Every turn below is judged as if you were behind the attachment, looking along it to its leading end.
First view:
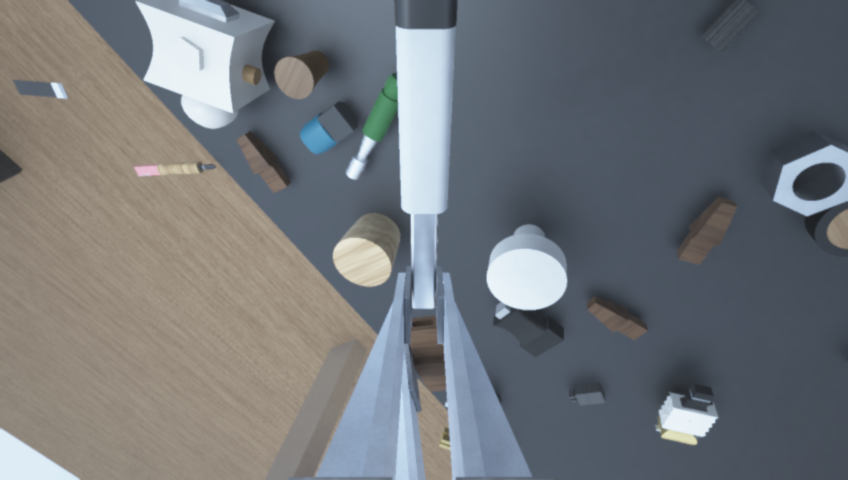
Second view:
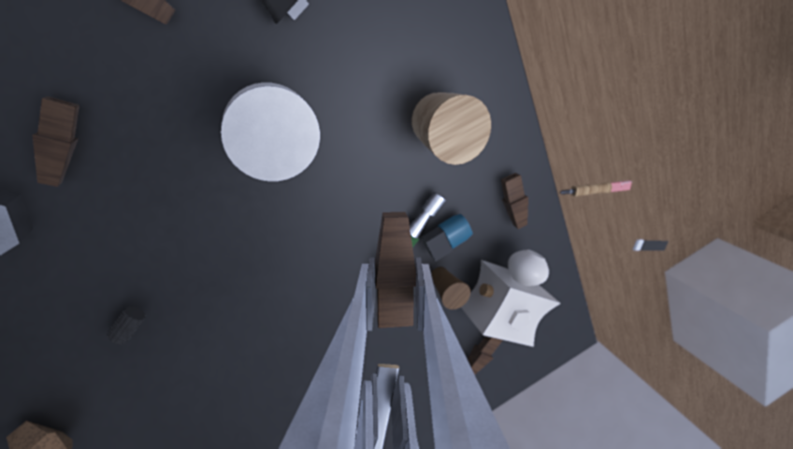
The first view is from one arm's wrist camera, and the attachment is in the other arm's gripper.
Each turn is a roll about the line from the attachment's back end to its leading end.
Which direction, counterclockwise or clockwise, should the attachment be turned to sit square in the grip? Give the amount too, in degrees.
clockwise, 7°
